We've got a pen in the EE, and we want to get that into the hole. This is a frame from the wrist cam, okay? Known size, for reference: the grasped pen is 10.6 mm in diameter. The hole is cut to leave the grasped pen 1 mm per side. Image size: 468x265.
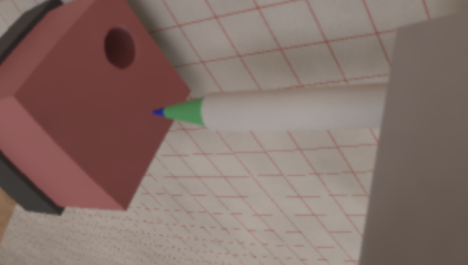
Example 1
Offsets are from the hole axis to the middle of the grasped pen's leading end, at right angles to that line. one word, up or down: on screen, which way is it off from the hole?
down

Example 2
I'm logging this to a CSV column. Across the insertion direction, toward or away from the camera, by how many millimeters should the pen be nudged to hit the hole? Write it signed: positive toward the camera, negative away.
1.5

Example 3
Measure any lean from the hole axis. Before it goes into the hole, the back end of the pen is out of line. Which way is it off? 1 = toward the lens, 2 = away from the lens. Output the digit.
2

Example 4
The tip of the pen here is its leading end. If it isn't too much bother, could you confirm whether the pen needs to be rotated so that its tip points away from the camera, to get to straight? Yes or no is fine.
Yes

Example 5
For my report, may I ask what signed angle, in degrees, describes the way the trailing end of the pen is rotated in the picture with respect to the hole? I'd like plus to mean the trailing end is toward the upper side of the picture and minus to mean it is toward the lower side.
-6°
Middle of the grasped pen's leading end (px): (153,112)
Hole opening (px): (121,47)
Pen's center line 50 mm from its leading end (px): (301,108)
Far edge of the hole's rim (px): (136,45)
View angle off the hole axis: 40°
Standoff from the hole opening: 6.3 mm
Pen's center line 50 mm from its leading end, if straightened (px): (291,89)
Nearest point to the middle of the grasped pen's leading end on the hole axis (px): (134,43)
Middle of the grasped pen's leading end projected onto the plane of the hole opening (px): (140,114)
